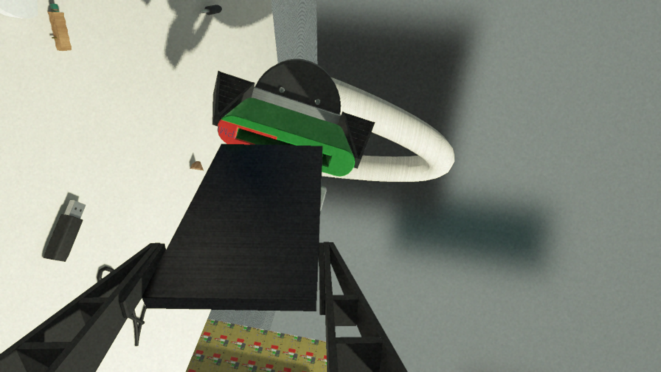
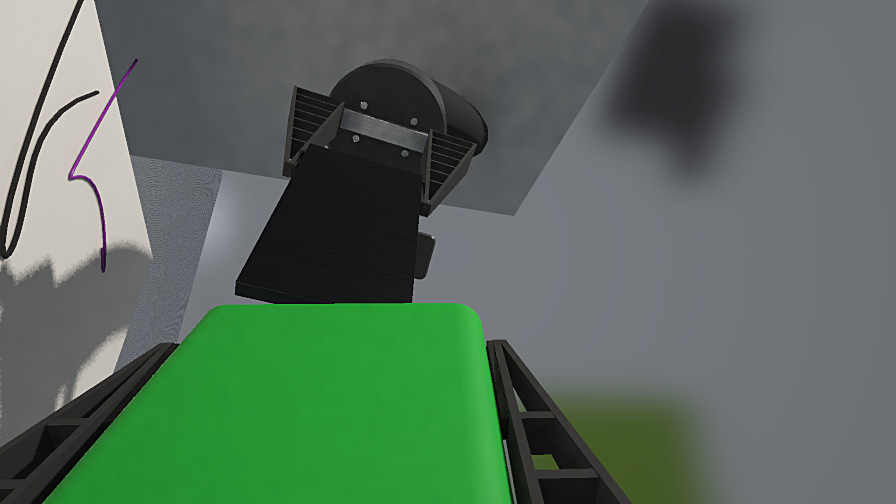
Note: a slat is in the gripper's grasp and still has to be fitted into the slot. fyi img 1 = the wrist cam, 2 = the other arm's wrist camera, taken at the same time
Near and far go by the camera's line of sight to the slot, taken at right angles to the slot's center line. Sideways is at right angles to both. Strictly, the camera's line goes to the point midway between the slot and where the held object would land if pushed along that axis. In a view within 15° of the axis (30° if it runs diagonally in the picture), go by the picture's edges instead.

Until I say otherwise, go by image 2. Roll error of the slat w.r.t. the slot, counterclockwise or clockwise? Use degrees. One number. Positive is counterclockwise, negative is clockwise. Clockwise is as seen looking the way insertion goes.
17
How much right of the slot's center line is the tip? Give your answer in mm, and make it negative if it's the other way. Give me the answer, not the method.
-5.0
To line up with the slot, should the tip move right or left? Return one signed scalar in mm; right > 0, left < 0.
5.0
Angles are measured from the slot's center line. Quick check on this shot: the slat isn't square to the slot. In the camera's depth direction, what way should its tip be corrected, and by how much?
Toward the camera, 14°
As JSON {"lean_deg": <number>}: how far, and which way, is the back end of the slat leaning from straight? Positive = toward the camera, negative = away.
{"lean_deg": 14}
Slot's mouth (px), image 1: (283, 147)
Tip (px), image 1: (272, 149)
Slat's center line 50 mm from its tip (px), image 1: (255, 210)
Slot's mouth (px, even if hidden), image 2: (336, 326)
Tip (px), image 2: (324, 308)
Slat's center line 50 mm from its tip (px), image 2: (350, 218)
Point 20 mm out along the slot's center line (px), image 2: (347, 293)
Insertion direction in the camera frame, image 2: [0.03, 0.38, -0.92]
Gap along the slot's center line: 10.9 mm
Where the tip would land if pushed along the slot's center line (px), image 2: (316, 327)
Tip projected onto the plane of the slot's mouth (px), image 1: (274, 144)
